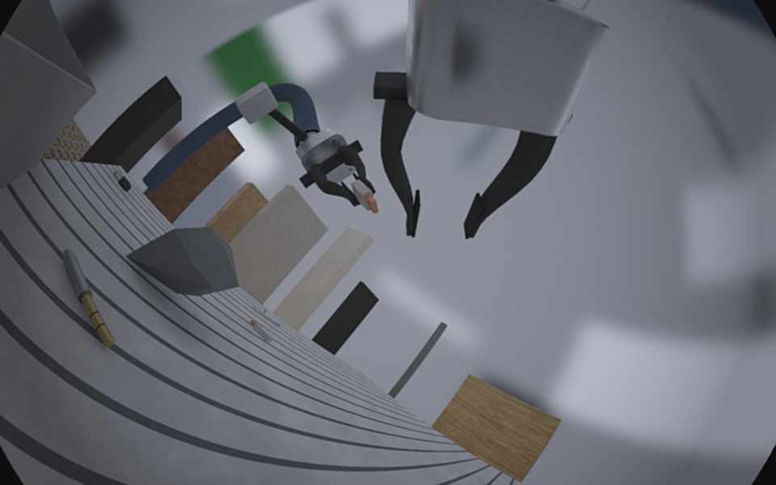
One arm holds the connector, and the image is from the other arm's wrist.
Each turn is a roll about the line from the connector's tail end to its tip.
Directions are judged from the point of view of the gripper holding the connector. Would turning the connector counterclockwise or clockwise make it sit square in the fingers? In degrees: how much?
Clockwise, 13°
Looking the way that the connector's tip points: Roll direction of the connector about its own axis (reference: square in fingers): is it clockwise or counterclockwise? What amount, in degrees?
Counterclockwise, 13°
